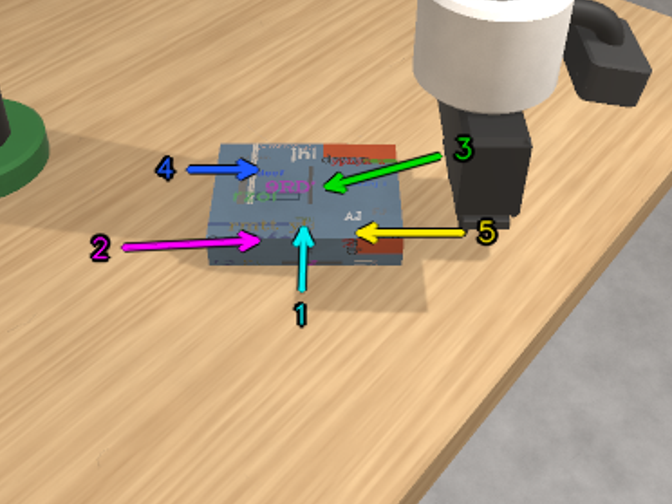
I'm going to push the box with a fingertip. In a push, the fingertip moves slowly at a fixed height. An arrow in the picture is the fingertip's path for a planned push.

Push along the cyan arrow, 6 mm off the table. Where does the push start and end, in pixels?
From (301, 289) to (303, 229)

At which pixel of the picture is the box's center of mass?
(307, 201)

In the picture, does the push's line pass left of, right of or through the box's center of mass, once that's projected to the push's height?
Through it

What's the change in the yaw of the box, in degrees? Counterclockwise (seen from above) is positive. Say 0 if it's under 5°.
0
